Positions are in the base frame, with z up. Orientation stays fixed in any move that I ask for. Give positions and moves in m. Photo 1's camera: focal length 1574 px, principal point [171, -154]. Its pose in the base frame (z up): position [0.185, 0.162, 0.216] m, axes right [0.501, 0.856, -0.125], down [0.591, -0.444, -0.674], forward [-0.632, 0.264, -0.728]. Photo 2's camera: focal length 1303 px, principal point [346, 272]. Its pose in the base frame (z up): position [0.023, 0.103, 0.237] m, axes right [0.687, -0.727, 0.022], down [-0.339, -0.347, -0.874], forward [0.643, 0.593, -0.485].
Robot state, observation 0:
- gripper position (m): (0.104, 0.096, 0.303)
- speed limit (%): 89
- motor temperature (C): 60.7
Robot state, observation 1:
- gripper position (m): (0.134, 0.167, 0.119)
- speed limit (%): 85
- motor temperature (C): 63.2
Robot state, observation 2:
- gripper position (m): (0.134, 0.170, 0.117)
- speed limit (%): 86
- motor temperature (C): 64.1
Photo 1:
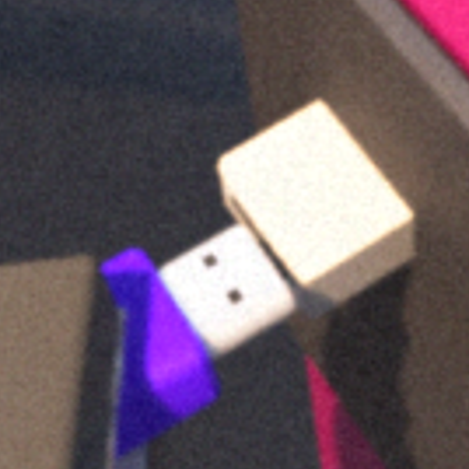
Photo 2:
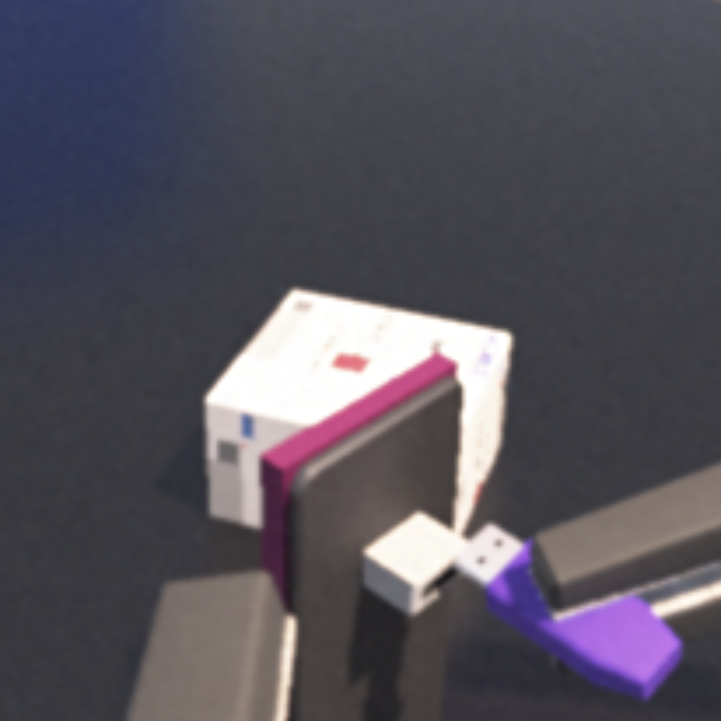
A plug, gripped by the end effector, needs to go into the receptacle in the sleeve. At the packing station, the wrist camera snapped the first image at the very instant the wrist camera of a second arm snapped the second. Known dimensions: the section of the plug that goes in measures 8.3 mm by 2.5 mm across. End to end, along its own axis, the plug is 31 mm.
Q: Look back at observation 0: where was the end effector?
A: (0.104, 0.096, 0.303)
